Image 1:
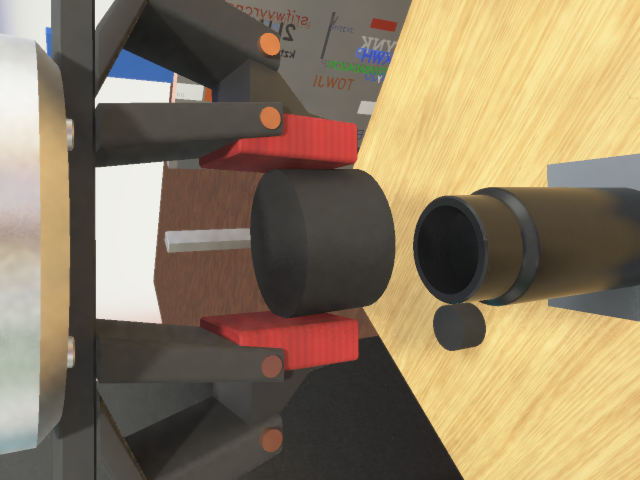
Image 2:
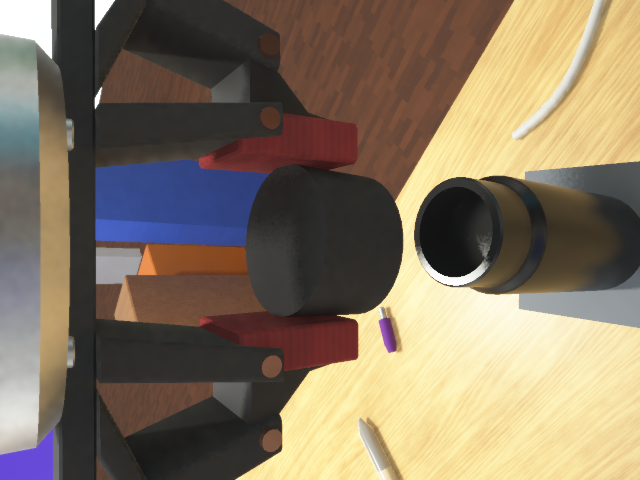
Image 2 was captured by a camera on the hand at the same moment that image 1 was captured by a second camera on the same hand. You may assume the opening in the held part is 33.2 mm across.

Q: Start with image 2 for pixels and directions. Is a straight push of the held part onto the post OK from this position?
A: Not yet. Move the held part 5.3 mm toward the top of the picture and 4.0 mm toward the viewer. Then guide it straight on.
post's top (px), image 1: [445, 249]
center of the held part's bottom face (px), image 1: [355, 238]
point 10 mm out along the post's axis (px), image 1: [419, 251]
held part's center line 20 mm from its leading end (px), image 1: [285, 243]
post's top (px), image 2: [453, 232]
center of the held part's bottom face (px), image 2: [355, 245]
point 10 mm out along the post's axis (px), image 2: [430, 230]
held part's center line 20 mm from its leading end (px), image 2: [290, 240]
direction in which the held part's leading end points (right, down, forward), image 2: [0.81, 0.06, 0.58]
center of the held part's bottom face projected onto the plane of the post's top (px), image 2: [441, 248]
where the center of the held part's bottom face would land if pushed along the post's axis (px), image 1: [454, 232]
